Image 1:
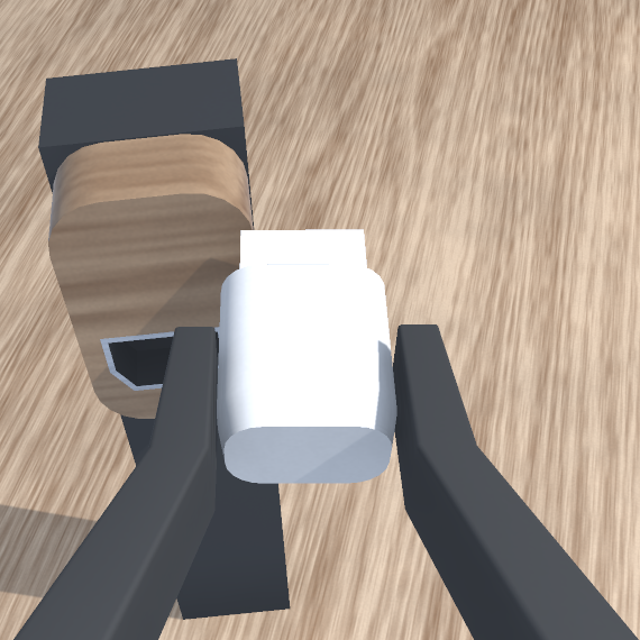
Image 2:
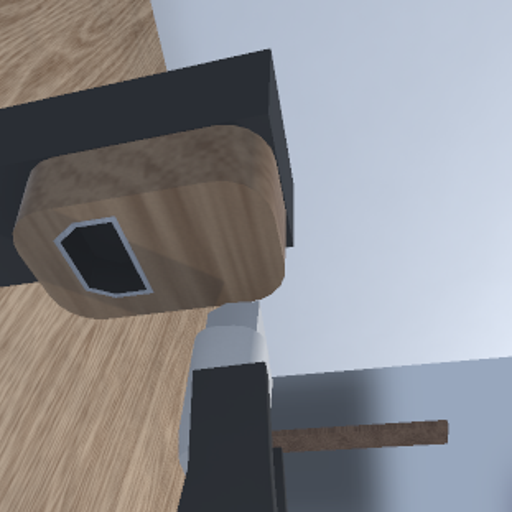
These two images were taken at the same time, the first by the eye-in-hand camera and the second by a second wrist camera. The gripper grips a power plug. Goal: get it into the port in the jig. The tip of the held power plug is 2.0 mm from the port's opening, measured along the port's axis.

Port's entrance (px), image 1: [168, 360]
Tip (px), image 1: [301, 257]
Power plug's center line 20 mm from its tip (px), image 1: [304, 352]
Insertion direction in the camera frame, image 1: [-0.08, -0.80, 0.60]
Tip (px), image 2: [239, 331]
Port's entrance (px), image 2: [102, 262]
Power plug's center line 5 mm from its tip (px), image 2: [236, 348]
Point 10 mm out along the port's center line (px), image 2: [95, 299]
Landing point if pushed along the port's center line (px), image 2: [239, 324]
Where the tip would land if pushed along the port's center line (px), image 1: [299, 248]

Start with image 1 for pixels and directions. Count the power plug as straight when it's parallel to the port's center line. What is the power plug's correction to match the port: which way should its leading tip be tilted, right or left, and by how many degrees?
Left, 5 degrees

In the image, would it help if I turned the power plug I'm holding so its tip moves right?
No

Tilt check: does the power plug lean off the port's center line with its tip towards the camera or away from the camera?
Towards

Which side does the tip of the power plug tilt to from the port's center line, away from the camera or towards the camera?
Towards

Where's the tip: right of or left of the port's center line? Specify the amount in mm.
24.1 mm right

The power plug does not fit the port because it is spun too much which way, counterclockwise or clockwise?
clockwise

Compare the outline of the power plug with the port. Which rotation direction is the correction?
Counterclockwise

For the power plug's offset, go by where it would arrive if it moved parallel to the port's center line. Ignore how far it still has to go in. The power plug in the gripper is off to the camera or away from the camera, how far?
To the camera, 24.6 mm.

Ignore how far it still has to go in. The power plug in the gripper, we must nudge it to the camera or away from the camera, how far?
Away from the camera, 24.6 mm.

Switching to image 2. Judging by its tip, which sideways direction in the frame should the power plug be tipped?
Left

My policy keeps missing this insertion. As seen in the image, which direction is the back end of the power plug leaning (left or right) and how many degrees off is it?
Left, 4 degrees

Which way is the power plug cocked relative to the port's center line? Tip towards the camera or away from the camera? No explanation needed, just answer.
Away
